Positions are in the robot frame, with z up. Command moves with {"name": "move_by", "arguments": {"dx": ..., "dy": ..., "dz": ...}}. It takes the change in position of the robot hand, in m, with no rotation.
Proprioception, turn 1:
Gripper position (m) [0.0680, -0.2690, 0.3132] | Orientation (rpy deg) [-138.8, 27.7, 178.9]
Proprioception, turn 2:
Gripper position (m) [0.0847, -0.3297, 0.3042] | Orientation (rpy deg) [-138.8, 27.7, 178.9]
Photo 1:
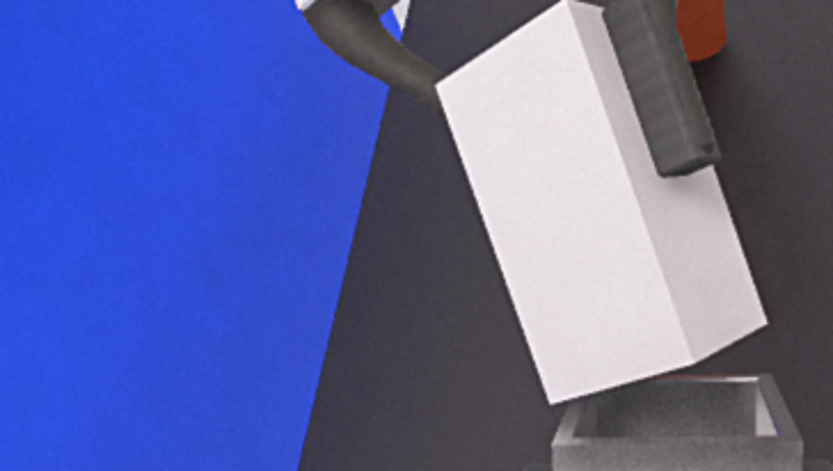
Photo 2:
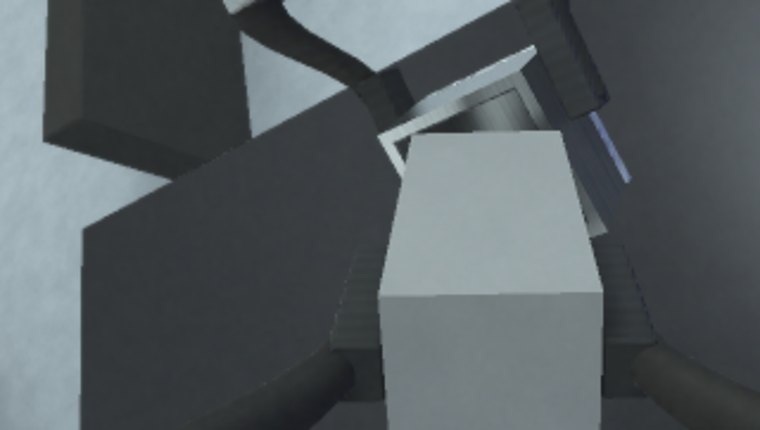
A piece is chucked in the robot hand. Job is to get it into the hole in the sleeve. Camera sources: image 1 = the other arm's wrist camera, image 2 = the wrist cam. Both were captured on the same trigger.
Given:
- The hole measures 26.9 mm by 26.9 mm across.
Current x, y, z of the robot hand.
[0.0847, -0.3297, 0.3042]
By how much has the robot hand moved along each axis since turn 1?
[0.0167, -0.0607, -0.0090]
